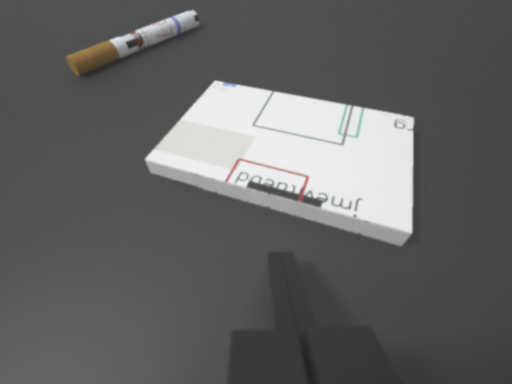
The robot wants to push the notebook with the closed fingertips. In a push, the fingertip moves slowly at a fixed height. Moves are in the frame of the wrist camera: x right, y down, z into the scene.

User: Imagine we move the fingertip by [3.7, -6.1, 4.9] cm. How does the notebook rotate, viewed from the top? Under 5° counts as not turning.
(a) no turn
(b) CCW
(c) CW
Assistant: b
